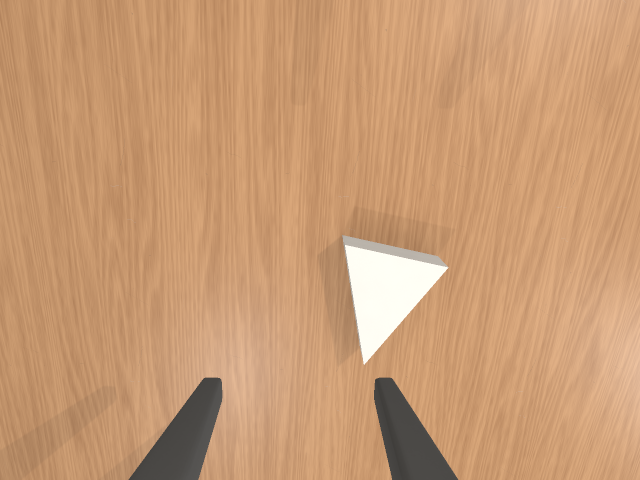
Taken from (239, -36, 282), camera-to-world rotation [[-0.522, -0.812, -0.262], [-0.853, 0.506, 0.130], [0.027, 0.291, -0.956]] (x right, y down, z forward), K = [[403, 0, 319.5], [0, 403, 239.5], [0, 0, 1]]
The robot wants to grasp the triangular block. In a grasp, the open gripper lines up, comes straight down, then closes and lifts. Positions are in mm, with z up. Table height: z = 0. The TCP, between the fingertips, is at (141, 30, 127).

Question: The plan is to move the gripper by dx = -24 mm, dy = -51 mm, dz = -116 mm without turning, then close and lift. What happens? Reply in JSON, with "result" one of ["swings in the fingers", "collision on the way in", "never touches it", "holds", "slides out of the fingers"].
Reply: {"result": "collision on the way in"}

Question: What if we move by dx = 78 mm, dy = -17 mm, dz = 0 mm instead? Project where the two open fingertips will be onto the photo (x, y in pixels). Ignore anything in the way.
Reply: (142, 227) and (316, 229)

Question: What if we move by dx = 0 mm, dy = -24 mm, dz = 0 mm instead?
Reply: (267, 363) and (421, 363)

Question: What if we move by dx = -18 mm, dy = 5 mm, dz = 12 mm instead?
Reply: (231, 440) and (388, 439)

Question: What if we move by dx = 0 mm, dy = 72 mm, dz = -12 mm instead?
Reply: (108, 438) and (246, 438)

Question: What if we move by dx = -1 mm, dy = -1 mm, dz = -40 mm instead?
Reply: (239, 341) and (365, 341)

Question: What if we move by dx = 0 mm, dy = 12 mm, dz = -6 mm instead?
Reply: (204, 390) and (351, 390)

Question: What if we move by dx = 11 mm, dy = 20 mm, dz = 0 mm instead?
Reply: (170, 391) and (323, 391)

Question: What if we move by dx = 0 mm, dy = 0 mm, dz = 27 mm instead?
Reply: (207, 434) and (385, 433)
